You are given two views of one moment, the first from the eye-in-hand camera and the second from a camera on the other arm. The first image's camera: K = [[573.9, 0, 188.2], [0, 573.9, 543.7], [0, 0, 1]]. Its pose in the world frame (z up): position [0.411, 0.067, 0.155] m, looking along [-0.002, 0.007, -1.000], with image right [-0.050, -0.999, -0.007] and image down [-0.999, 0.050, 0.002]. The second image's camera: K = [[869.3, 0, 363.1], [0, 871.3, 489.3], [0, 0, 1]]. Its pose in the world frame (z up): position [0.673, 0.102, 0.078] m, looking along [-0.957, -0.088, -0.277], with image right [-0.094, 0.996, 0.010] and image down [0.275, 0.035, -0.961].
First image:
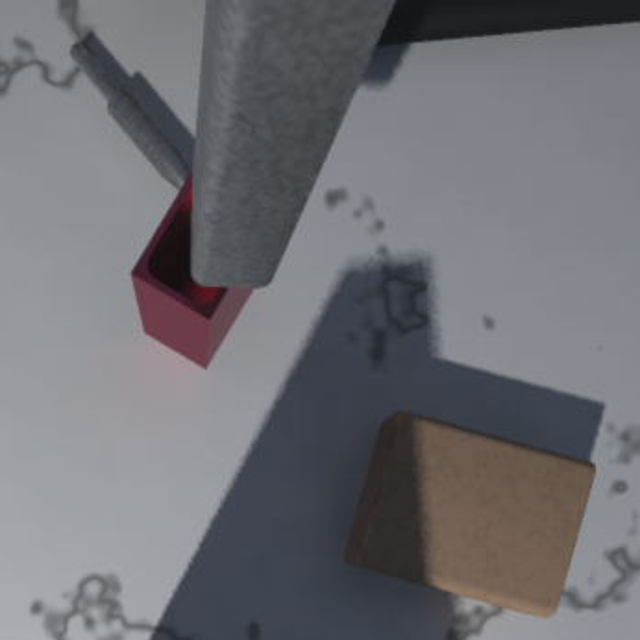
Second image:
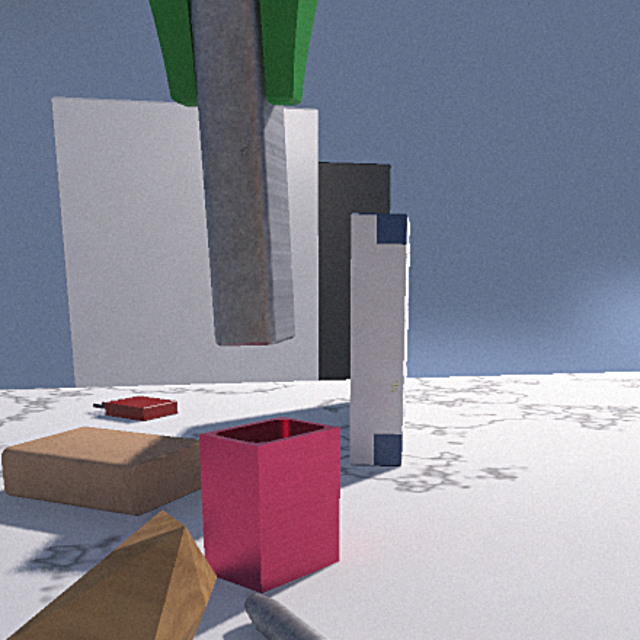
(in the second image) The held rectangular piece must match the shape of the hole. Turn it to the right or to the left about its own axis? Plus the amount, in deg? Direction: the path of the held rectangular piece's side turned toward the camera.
30° left
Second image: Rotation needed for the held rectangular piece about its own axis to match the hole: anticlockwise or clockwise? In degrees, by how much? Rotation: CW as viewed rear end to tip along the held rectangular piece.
30° clockwise
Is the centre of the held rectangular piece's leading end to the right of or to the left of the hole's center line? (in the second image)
left
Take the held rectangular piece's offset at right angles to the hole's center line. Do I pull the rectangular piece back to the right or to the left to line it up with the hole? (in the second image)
right
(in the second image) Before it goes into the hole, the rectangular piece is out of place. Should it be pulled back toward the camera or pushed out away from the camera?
Pulled back
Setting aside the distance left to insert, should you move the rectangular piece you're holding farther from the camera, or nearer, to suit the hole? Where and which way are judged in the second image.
Nearer
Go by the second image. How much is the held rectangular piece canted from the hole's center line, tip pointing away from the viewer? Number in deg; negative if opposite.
-2
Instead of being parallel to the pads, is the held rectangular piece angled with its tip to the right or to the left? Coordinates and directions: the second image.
right
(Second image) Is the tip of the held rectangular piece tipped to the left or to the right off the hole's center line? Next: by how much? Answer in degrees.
2° right
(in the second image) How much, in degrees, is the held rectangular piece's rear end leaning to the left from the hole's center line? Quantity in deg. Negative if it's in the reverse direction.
2
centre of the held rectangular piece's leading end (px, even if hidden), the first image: (233, 224)
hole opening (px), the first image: (203, 240)
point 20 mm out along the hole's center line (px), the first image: (205, 180)
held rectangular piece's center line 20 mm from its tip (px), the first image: (250, 150)
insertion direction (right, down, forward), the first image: [0.01, 0.00, 1.00]
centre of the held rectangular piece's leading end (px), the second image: (257, 342)
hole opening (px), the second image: (271, 430)
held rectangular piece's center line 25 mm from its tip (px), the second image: (250, 232)
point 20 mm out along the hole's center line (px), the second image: (269, 345)
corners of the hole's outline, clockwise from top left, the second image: (209, 433), (282, 418), (330, 427), (258, 444)
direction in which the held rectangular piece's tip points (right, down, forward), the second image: [0.03, 0.97, 0.24]
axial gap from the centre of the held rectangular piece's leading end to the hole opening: 19.7 mm
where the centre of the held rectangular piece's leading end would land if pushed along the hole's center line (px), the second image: (259, 423)
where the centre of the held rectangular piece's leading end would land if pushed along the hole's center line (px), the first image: (226, 276)
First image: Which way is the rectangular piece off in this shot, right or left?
It's off to the right.
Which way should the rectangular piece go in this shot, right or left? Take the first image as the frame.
It should go left.
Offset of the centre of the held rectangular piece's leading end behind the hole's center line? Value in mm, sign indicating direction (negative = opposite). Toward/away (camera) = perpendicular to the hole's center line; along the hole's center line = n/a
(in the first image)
-7.0
